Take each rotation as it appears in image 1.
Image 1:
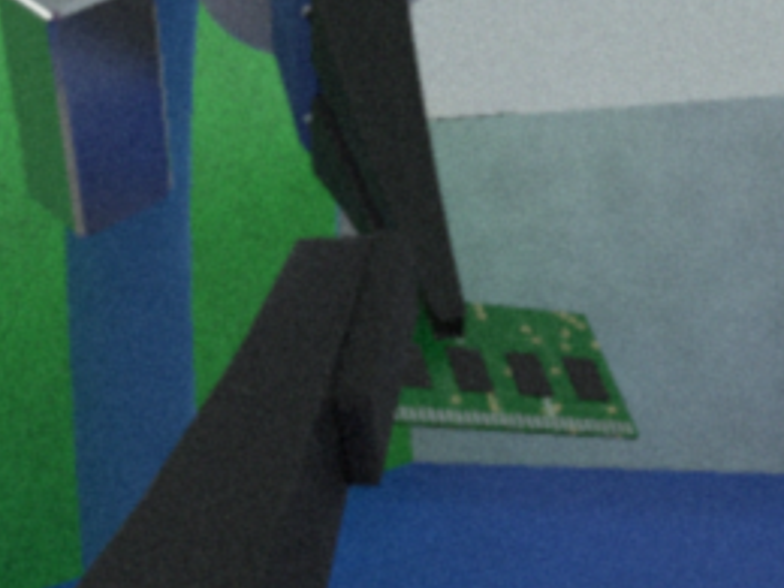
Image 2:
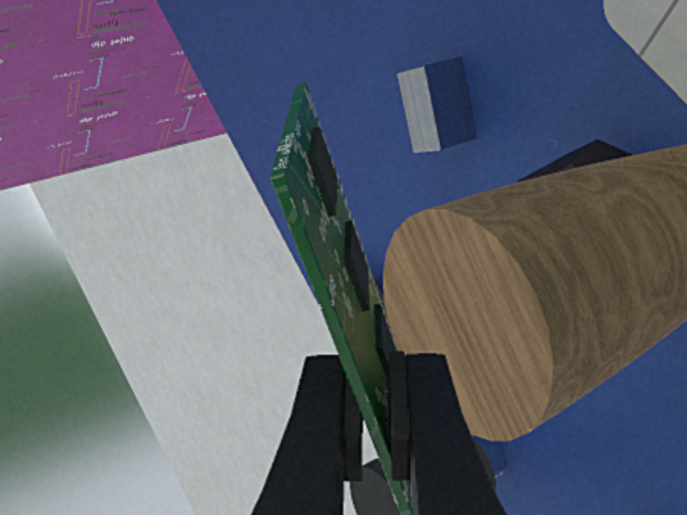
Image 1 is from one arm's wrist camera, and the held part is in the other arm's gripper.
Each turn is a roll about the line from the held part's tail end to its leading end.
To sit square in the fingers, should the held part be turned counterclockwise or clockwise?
counterclockwise
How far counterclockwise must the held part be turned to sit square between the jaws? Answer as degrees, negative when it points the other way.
16
